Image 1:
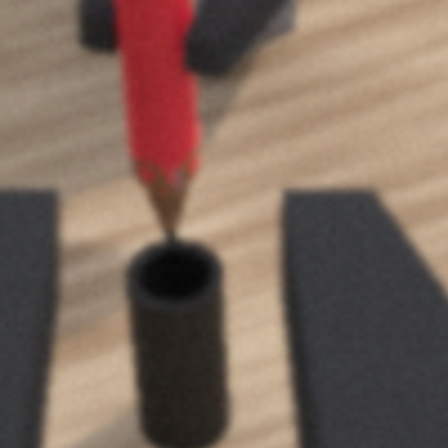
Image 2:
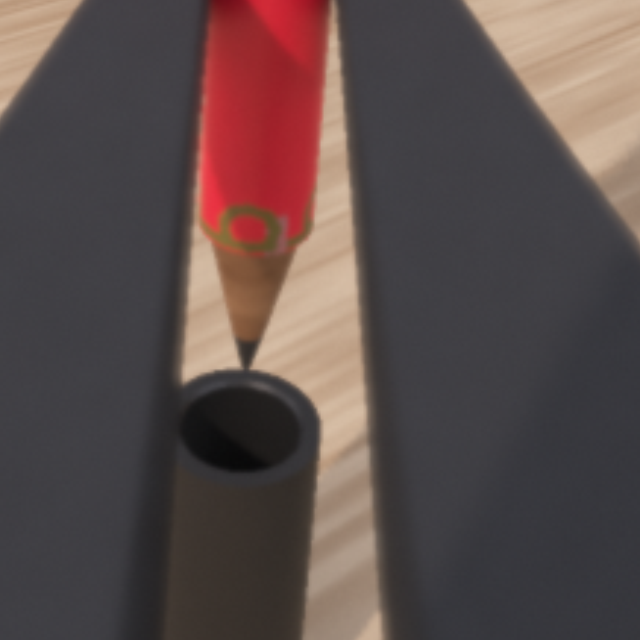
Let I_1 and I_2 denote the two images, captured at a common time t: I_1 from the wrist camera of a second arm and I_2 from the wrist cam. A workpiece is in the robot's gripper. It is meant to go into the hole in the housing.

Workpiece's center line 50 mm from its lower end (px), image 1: [154, 13]
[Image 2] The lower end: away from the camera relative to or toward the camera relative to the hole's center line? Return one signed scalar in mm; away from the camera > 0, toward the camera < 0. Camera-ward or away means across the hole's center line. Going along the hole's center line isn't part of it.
0
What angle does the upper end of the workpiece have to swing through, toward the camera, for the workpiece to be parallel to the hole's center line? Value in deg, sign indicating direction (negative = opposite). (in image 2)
0
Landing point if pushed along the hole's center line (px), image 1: [173, 273]
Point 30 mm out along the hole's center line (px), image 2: [256, 184]
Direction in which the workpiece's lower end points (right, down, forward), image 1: [0.05, 0.73, 0.68]
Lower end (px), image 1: [171, 241]
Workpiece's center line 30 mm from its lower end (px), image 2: [262, 114]
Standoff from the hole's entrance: 8 mm
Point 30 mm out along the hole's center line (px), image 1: [164, 146]
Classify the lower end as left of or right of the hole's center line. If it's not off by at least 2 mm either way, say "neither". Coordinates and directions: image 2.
neither
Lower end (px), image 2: [246, 364]
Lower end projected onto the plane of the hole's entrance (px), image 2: [242, 424]
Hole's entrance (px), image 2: [240, 424]
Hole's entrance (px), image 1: [174, 273]
